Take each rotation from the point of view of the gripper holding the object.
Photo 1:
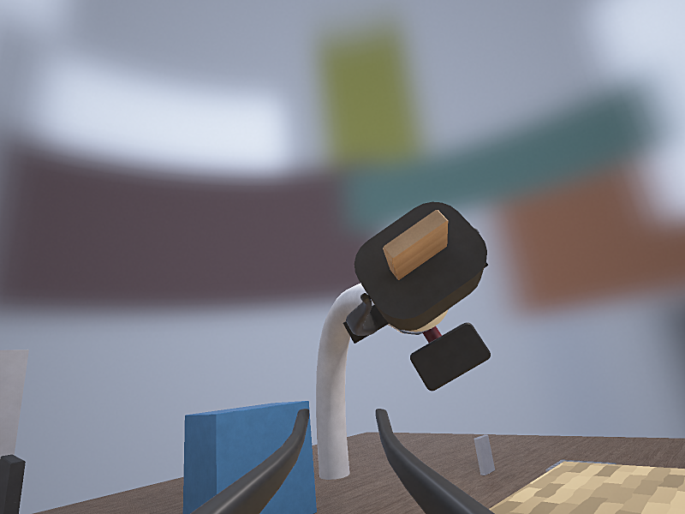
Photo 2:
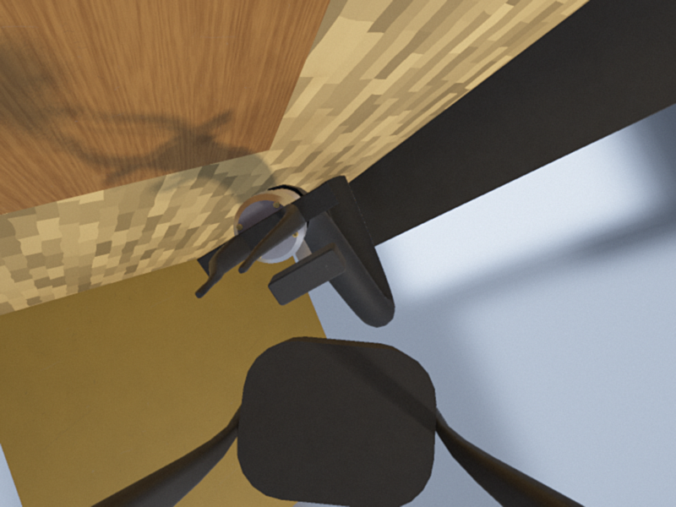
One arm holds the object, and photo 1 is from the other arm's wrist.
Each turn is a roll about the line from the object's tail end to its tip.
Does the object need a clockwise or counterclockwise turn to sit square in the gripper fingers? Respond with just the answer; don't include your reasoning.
counterclockwise
